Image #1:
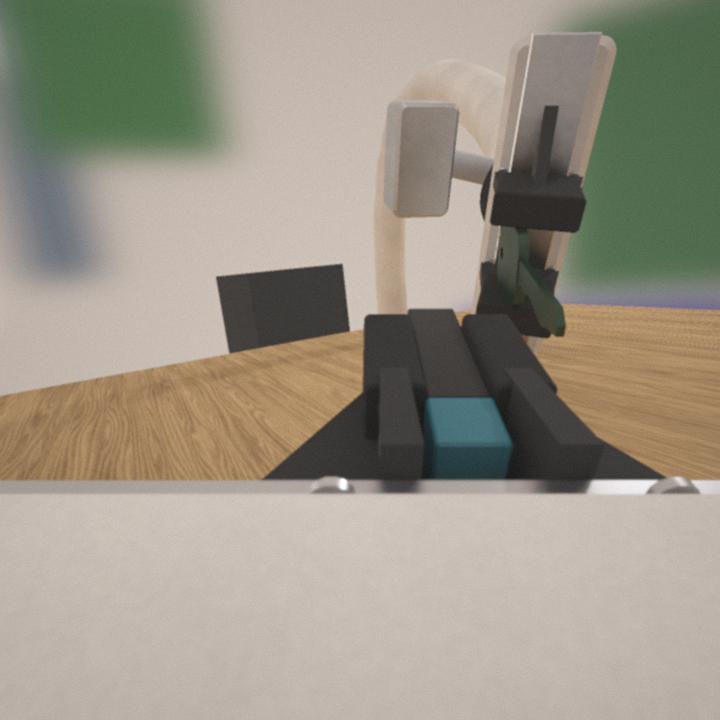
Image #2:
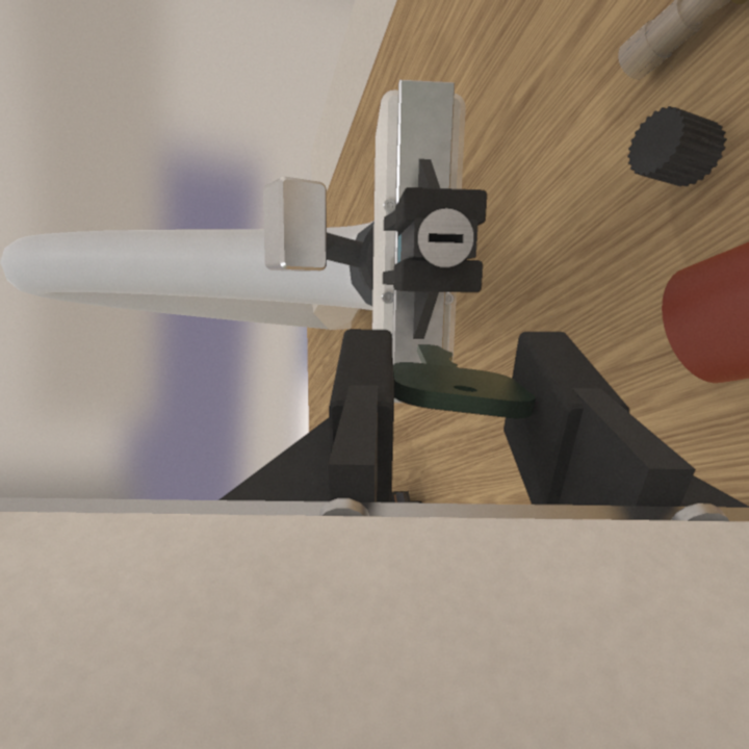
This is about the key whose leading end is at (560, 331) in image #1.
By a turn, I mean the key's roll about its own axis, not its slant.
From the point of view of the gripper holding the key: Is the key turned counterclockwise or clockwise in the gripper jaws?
clockwise

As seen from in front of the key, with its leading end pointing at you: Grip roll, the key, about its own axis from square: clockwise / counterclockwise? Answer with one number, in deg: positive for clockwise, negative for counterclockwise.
-6.2

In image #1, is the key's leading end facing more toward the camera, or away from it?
toward

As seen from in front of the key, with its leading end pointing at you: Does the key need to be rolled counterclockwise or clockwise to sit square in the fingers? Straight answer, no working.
clockwise

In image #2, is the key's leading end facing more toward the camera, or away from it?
away

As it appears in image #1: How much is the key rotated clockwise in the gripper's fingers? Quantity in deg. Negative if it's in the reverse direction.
-6.2
